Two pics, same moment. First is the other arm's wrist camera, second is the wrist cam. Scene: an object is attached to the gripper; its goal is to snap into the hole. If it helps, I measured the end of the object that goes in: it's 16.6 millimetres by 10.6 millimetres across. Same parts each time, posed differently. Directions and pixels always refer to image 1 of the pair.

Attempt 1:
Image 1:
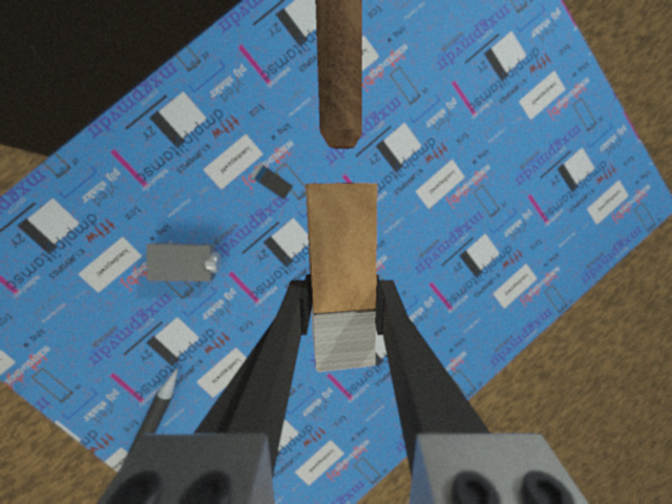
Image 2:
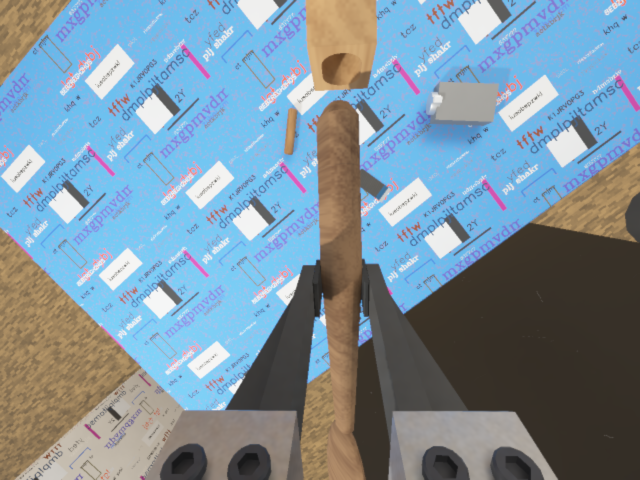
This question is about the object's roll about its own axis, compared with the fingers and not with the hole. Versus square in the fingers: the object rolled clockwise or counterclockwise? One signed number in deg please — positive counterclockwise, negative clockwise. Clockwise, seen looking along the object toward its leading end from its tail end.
-27
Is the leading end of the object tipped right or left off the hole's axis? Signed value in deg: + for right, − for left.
0
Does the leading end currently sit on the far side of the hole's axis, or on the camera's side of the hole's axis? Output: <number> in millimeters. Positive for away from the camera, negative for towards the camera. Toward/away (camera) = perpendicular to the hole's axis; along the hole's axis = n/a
1.2
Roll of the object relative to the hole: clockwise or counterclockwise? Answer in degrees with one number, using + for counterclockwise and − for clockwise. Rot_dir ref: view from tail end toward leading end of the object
-27
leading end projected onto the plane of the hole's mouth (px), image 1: (342, 183)

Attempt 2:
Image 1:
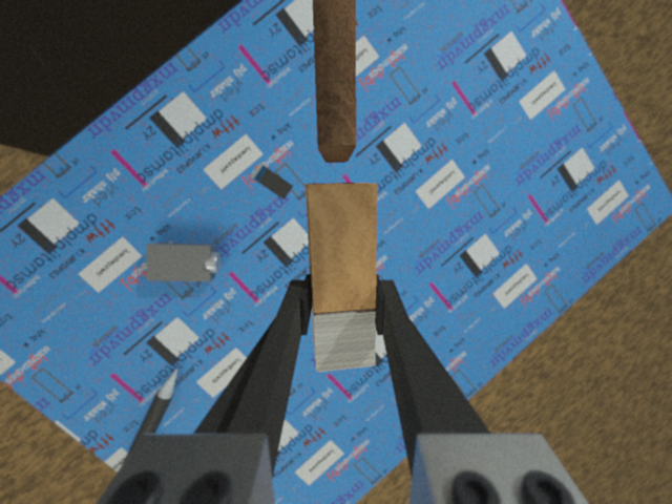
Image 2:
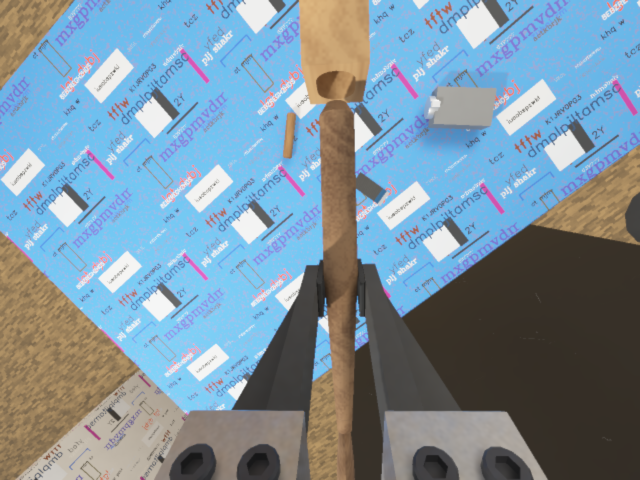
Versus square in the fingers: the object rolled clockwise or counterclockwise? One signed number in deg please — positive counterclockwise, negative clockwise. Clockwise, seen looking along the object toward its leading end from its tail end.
0
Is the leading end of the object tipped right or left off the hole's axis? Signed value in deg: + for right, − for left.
0
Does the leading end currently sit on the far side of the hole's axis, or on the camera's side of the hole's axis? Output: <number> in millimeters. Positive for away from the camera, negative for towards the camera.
0.0
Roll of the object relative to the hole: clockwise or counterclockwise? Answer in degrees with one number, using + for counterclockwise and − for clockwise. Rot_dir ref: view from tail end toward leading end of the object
0
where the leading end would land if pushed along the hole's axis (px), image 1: (337, 183)

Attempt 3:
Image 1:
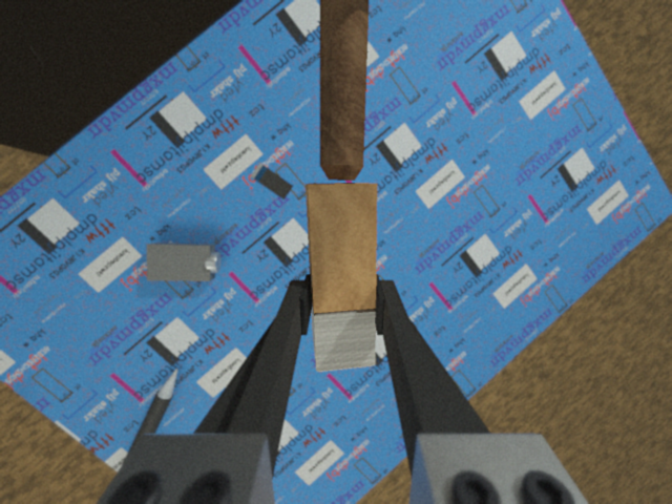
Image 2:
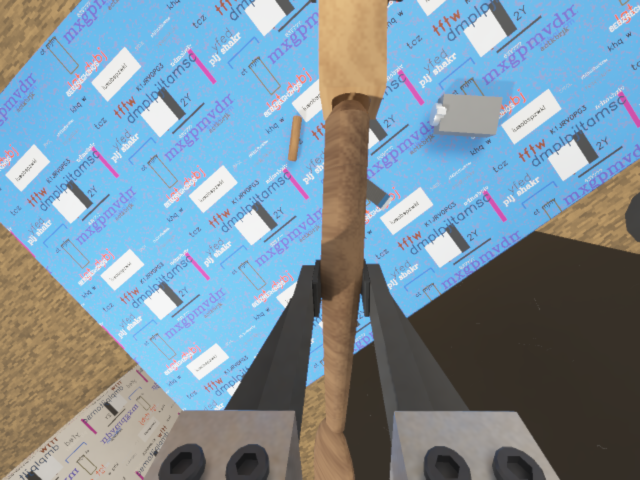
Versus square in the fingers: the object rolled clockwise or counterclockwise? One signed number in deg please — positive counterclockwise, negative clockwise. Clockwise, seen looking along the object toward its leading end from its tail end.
-30
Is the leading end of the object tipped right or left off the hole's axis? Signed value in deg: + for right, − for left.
-2
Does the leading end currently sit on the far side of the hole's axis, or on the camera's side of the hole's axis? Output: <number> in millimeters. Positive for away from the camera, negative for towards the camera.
-1.6
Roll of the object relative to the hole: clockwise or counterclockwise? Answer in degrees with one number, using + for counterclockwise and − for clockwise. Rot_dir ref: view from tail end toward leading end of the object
-30
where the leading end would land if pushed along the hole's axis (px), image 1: (341, 183)

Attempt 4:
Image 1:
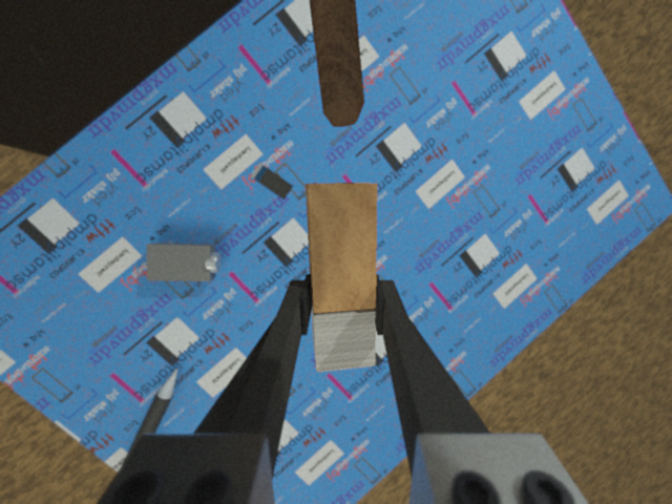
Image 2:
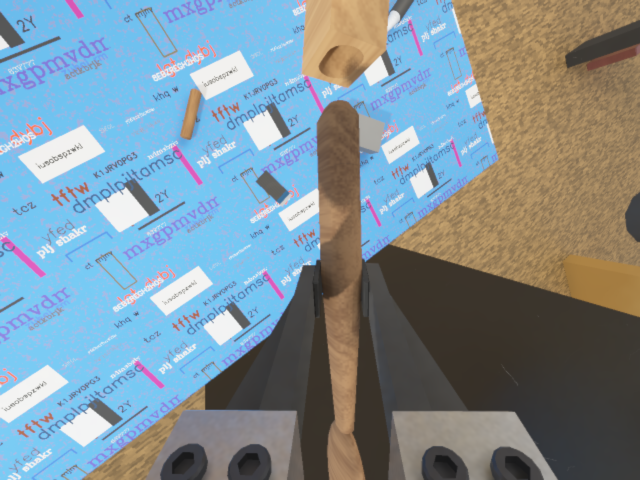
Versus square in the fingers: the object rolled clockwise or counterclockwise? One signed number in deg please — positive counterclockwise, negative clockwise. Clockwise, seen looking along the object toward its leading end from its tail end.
-26
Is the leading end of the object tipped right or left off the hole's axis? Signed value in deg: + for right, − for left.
6
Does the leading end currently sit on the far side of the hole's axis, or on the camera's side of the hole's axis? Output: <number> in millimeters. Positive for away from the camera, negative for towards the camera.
-3.3
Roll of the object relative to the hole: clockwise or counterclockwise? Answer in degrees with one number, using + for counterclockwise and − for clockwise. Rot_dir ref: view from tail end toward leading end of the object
0
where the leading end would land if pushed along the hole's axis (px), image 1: (345, 183)
